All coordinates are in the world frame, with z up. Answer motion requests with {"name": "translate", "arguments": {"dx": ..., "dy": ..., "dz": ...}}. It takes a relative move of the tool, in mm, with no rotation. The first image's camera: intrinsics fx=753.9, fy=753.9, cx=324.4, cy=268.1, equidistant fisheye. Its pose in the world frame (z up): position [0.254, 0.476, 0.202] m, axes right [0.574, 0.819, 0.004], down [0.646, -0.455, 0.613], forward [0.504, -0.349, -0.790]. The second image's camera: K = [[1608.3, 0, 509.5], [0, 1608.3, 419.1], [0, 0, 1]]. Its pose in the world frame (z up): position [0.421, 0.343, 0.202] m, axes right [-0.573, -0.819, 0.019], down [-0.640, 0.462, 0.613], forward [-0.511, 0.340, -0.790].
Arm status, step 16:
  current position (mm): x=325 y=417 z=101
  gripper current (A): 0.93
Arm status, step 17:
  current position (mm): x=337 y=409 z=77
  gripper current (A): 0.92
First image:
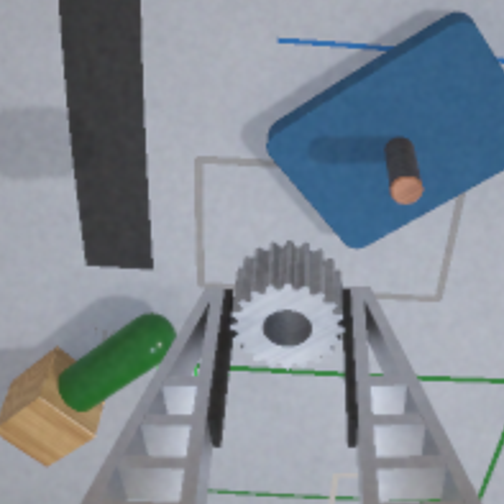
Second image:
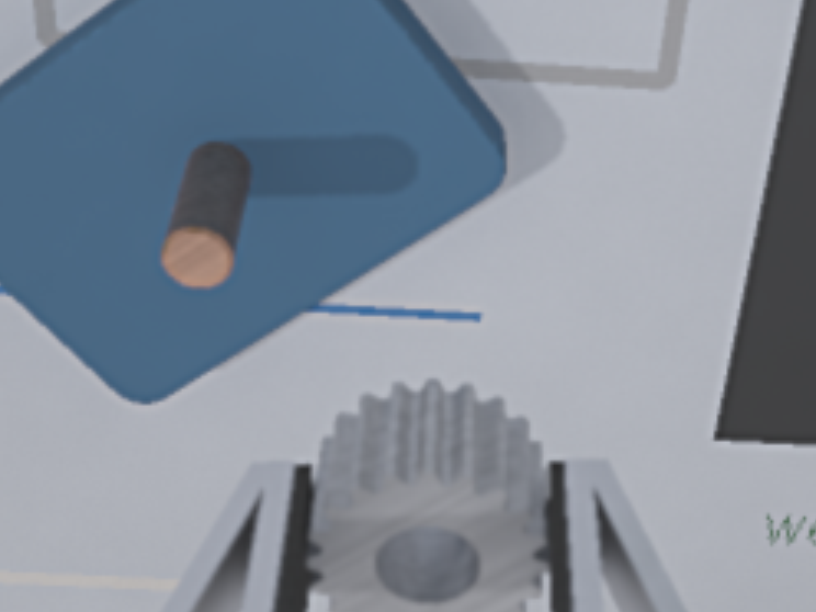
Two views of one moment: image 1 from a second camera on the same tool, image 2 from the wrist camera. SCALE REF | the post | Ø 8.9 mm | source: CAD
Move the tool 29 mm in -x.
{"name": "translate", "arguments": {"dx": -29, "dy": 0, "dz": 0}}

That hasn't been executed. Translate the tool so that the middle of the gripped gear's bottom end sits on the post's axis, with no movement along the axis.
{"name": "translate", "arguments": {"dx": 18, "dy": 24, "dz": 0}}

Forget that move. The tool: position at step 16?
x=325 y=417 z=101
